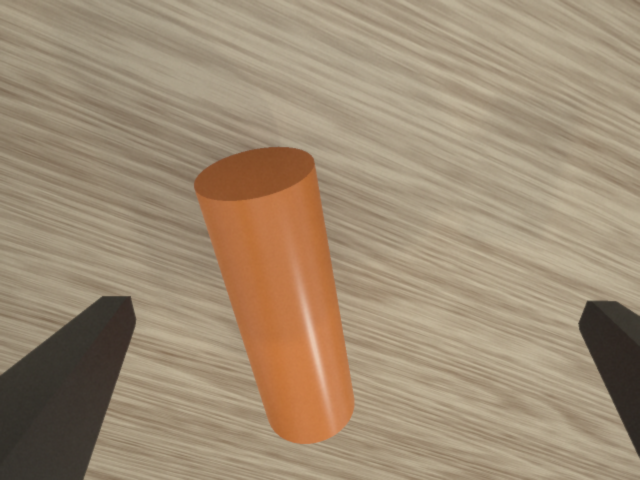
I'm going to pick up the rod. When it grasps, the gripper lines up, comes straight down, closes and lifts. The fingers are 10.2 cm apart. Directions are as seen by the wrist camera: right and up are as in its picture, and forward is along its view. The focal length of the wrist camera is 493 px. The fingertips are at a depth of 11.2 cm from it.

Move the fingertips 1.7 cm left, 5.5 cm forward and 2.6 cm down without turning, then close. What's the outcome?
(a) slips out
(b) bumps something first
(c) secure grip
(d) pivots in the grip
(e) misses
a
